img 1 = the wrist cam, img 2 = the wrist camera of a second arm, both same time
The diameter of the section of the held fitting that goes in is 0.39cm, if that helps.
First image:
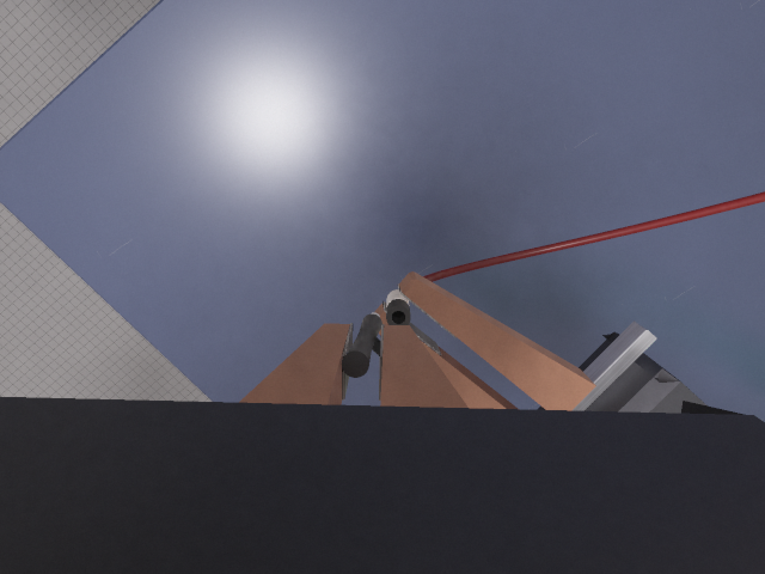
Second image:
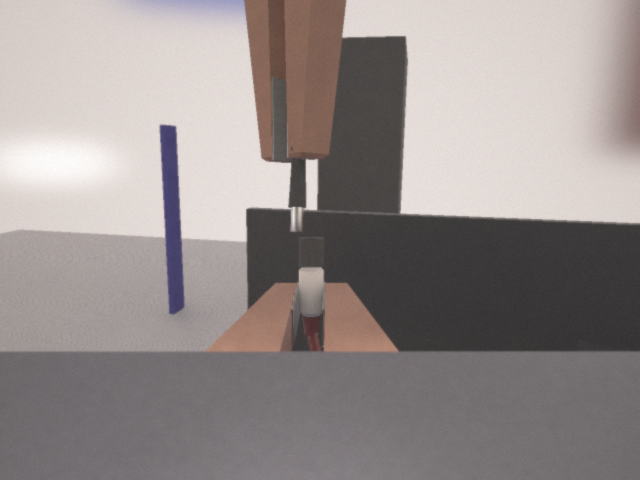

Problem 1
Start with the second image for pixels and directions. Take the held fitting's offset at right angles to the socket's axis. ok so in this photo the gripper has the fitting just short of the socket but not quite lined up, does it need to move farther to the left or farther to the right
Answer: farther to the right

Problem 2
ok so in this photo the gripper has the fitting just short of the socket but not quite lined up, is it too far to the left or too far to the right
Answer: too far to the left

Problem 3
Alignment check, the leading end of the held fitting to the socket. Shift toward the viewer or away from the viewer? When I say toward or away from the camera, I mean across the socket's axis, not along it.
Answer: toward

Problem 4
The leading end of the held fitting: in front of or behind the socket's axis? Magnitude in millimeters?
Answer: behind, 5.9 mm

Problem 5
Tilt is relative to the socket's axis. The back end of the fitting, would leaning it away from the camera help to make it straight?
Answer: No

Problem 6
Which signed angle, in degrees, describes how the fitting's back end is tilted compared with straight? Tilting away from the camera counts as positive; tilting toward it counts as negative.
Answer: +5°
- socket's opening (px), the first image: [398, 317]
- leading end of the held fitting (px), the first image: [374, 318]
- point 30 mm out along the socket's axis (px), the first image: [400, 348]
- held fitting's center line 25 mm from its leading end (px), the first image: [366, 337]
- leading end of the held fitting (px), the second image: [296, 231]
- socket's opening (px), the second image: [311, 237]
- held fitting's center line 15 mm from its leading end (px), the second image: [298, 184]
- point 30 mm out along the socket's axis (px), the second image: [311, 138]
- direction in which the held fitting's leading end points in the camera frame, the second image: [-0.03, 1.00, -0.02]
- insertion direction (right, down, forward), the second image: [0.00, 1.00, 0.07]
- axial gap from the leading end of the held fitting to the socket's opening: 1.6 mm
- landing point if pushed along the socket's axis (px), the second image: [296, 236]
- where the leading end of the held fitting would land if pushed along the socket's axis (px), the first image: [374, 317]

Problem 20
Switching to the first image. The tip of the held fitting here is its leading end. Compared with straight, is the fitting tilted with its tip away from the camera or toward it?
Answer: It's tilted with its tip away from the camera.
